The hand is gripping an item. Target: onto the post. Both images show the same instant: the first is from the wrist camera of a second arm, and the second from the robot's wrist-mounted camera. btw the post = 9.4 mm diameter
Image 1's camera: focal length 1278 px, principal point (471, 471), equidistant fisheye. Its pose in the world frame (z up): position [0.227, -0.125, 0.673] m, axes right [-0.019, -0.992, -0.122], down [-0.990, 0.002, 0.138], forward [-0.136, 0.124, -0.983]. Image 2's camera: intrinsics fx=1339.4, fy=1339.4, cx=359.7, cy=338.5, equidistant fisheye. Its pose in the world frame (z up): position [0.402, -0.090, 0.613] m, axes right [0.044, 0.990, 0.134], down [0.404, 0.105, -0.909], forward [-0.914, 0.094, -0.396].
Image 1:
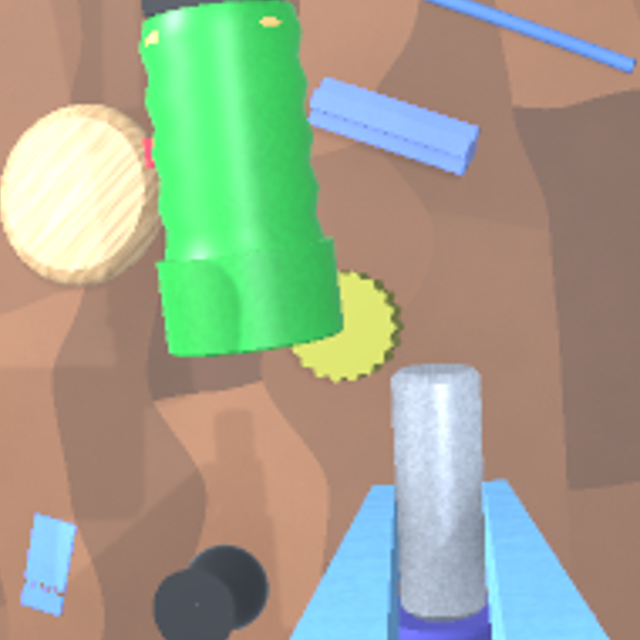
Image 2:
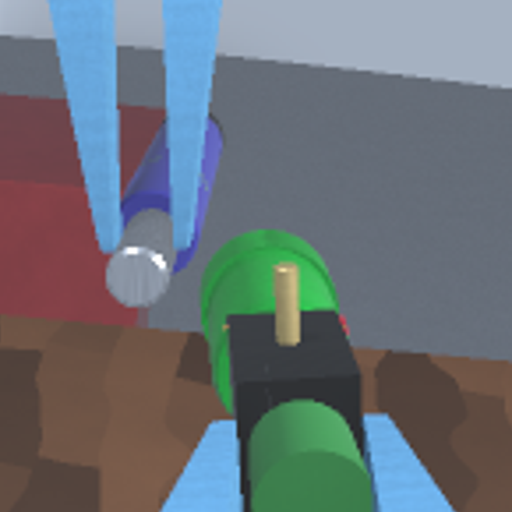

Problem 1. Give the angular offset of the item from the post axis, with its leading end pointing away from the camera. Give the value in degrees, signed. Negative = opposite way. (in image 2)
1
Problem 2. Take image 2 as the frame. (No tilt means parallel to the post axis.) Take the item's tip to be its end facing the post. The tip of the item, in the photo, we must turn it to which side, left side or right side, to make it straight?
right
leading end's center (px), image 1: (257, 341)
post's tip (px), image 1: (435, 369)
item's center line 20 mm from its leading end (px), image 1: (233, 155)
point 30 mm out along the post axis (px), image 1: (425, 83)
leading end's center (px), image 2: (265, 293)
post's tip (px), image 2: (136, 279)
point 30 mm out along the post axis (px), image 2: (112, 343)
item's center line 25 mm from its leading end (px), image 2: (277, 347)
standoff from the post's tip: 3.5 mm
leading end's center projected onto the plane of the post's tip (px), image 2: (265, 286)
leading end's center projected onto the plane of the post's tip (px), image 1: (258, 373)
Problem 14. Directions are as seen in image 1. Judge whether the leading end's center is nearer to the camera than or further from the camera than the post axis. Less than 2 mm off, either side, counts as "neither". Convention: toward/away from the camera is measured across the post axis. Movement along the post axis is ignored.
further
